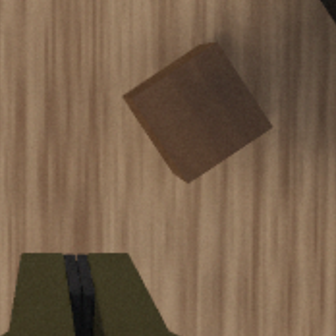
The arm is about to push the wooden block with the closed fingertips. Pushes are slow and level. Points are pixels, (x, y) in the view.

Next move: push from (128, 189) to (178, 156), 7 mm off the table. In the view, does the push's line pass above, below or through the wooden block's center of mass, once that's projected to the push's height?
Below it

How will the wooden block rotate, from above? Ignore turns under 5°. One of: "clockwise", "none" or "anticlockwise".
anticlockwise
